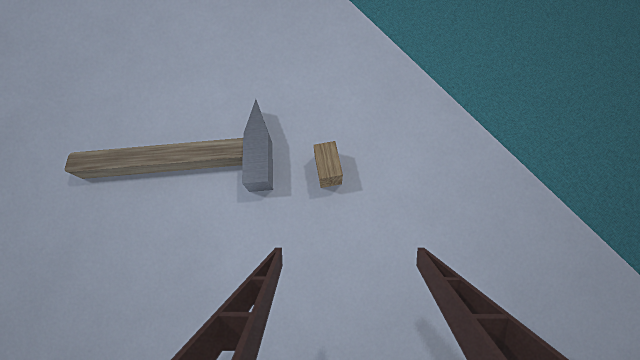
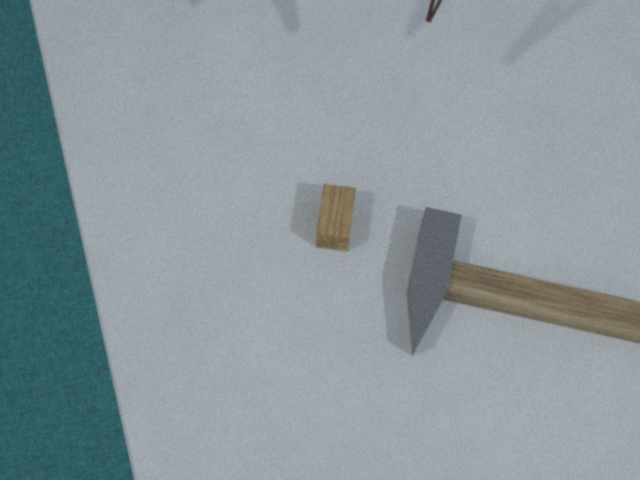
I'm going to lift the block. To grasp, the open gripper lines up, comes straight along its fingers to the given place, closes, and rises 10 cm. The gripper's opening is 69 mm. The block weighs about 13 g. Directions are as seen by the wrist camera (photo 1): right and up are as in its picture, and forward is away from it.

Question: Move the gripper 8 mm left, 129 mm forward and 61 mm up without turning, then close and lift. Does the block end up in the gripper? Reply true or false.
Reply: true

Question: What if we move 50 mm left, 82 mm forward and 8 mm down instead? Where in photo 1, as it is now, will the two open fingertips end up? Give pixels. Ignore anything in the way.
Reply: (235, 237) and (319, 237)

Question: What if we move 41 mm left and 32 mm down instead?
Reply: (203, 319) and (337, 320)

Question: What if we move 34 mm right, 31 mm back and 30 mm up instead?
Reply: (355, 203) and (529, 202)

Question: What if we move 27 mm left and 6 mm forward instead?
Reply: (234, 253) and (362, 253)
